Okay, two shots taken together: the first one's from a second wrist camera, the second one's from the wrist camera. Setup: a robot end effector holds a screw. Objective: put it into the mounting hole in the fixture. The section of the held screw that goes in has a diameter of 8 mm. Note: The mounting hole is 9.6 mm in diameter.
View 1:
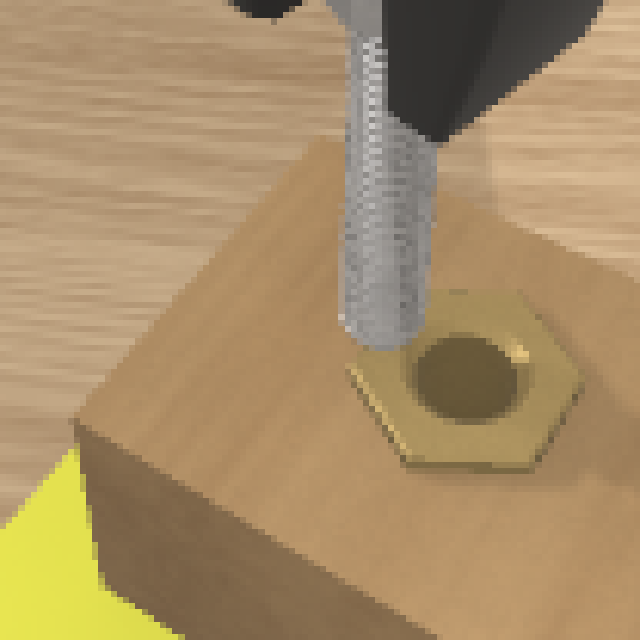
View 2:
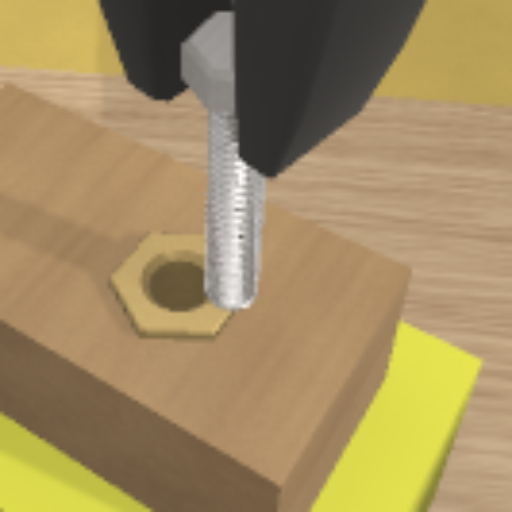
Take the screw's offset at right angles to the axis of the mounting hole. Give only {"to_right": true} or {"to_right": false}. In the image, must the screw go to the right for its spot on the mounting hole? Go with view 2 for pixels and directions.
{"to_right": false}

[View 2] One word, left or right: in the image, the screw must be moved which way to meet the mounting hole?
left

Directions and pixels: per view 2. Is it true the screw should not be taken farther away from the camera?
No

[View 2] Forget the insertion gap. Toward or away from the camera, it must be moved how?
Away from the camera

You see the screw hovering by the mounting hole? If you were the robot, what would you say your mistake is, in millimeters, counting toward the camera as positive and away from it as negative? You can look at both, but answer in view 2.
+3.7 mm
